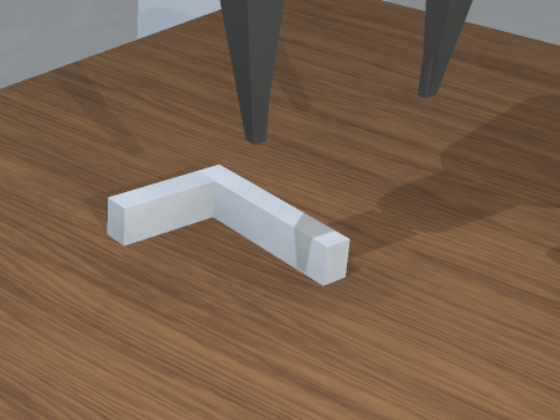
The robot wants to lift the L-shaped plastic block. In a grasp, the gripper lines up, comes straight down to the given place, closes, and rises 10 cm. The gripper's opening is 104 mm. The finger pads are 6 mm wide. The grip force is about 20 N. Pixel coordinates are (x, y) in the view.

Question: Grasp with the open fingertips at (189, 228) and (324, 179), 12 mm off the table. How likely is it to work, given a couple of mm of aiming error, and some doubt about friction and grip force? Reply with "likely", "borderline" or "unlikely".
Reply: likely
